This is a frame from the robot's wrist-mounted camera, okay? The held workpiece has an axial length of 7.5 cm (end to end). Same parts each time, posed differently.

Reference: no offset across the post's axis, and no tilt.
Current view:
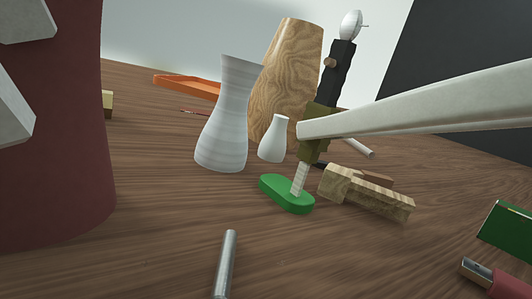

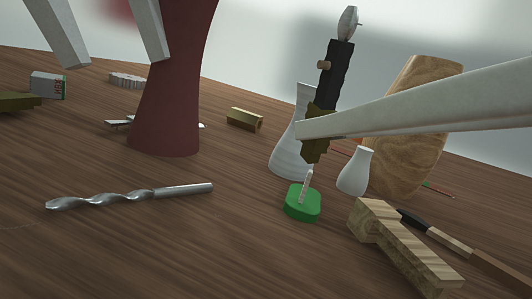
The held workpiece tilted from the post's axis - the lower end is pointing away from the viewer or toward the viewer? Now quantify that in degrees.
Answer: 12° away
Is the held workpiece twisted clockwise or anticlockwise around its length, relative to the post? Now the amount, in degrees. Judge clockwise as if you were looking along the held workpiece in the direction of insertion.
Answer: 36° anticlockwise
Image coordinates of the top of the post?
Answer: (310, 170)

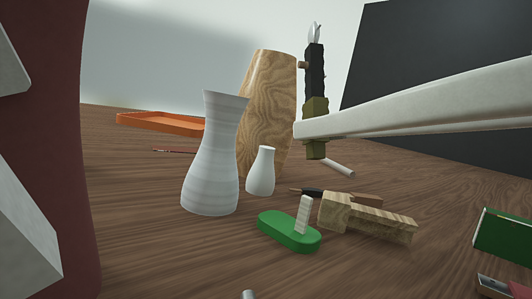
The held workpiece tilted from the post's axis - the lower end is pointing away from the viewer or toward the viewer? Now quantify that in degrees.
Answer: 15° toward
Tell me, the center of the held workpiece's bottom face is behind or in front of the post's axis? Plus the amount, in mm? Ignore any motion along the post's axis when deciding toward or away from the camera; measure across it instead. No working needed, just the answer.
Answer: 4.5 mm behind
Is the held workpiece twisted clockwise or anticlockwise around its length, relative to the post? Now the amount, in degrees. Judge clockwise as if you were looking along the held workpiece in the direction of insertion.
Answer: 37° clockwise
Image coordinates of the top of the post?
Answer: (307, 196)
